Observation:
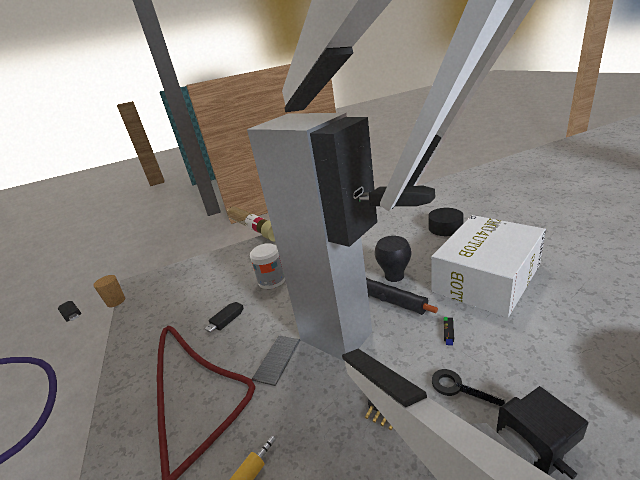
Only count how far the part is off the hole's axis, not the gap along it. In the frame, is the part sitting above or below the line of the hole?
Below
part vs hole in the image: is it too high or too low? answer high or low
low
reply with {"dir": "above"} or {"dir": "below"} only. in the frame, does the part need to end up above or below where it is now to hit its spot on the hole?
{"dir": "above"}
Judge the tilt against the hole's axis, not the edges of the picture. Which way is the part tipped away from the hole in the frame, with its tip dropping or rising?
dropping
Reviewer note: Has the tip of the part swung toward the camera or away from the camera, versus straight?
The tip has swung 5° toward the camera.
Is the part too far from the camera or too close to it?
Too close to the camera, by 4 mm.
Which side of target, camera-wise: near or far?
Near.
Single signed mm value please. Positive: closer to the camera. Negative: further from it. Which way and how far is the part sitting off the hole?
4
